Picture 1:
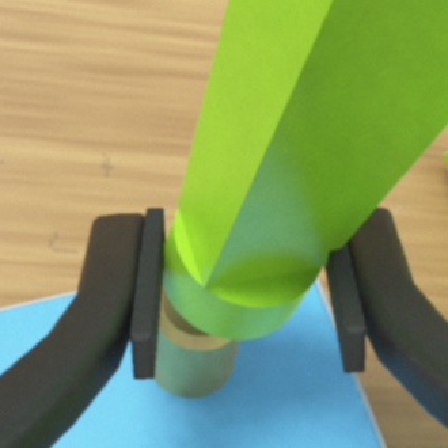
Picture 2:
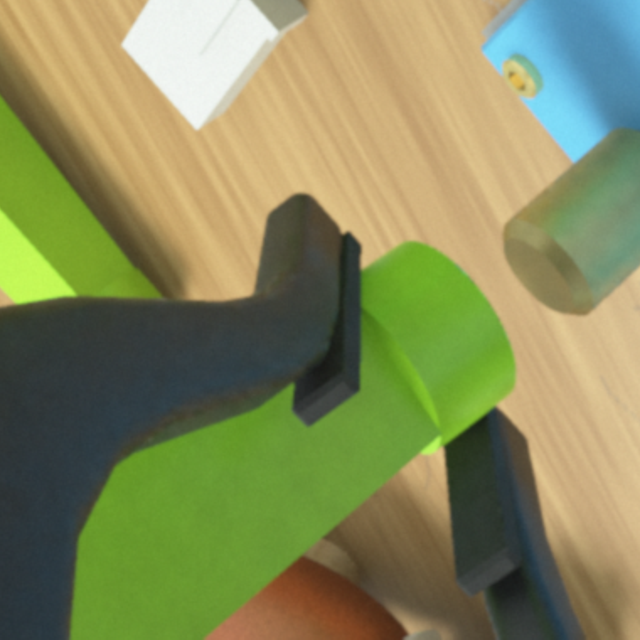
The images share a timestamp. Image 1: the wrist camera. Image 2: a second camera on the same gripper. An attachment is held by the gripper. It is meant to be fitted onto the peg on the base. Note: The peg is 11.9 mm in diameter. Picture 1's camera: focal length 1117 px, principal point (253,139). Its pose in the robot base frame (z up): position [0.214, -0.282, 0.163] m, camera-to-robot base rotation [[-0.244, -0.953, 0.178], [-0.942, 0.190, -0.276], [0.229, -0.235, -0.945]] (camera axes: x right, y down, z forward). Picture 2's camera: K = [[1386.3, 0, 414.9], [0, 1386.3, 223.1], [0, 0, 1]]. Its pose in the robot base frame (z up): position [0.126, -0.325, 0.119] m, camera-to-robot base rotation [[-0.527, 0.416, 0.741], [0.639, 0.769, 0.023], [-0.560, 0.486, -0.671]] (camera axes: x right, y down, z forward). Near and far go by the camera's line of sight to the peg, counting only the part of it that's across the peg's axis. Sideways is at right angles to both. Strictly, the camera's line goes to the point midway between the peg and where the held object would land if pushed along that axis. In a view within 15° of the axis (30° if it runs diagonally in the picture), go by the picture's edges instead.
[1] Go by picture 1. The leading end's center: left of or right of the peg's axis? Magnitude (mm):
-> 3.1 mm right

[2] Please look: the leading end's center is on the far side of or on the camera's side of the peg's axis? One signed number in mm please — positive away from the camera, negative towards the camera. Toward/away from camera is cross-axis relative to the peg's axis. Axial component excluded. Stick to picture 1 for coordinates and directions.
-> -0.5

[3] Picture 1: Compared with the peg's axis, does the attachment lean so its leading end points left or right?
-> left

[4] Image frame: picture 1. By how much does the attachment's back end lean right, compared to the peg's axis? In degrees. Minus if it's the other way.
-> 8

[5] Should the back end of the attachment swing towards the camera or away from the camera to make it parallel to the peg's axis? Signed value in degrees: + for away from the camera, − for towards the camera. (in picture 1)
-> 1
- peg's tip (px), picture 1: (200,302)
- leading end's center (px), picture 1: (232,272)
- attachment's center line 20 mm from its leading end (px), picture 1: (276,187)
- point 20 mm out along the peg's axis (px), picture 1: (215,218)
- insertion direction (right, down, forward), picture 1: [-0.12, 0.58, 0.81]
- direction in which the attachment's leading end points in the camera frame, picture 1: [-0.24, 0.53, 0.81]
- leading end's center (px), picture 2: (454,318)
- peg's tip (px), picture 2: (538,276)
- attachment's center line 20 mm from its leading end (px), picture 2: (282,441)
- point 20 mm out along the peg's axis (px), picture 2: (387,412)
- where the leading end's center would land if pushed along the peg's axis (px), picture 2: (528,252)
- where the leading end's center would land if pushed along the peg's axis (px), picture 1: (223,310)

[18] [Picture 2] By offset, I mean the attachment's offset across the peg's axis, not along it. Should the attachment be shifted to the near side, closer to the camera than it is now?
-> No

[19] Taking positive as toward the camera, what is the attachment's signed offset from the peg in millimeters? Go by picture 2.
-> +2.1 mm

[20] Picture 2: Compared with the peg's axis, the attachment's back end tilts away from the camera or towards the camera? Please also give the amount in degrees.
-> 5° towards

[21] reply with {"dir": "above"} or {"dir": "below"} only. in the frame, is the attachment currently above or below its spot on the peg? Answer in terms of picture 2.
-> {"dir": "above"}

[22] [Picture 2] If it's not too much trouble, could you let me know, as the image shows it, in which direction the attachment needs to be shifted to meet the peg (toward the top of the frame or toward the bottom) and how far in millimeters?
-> Toward the bottom of the frame, 2.3 mm
